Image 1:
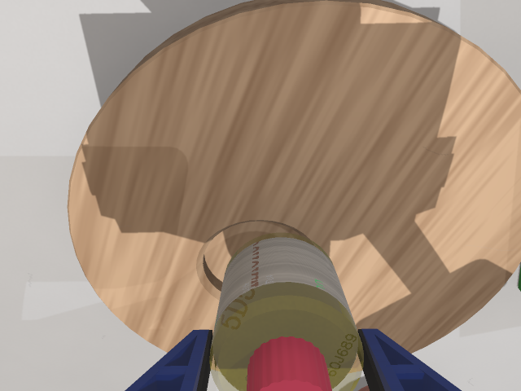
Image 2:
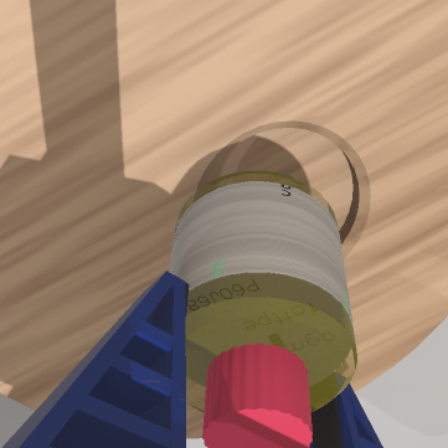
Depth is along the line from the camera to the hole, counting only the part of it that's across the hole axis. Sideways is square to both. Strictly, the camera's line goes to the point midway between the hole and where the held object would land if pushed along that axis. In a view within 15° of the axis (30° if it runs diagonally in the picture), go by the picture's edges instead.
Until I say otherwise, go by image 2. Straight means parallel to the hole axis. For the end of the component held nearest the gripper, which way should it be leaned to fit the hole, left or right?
right

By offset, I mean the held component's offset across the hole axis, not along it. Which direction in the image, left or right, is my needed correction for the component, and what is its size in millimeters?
Right, 7 mm

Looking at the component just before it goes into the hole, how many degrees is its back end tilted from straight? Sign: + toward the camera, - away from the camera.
-9°

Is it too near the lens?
Yes

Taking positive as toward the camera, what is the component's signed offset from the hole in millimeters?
+4 mm

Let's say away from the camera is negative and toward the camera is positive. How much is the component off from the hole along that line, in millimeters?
+4 mm
